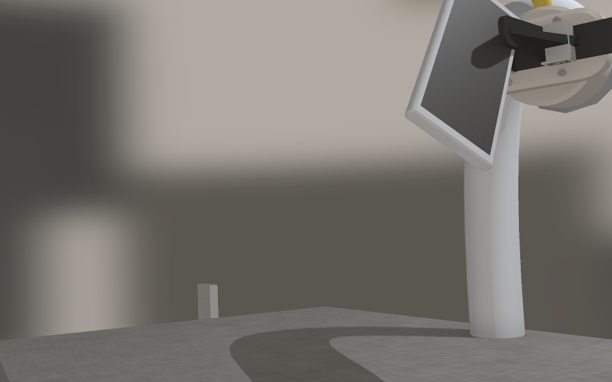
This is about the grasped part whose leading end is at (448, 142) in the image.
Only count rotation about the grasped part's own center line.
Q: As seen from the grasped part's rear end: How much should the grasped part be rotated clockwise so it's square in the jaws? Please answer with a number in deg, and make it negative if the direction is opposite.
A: -29
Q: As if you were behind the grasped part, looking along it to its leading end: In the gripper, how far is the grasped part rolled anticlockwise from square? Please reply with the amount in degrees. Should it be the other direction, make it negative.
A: -29
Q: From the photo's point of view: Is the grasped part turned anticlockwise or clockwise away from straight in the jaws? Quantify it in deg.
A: anticlockwise, 29°
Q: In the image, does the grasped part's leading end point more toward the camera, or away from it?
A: toward
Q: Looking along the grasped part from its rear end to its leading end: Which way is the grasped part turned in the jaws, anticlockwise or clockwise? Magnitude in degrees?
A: clockwise, 29°
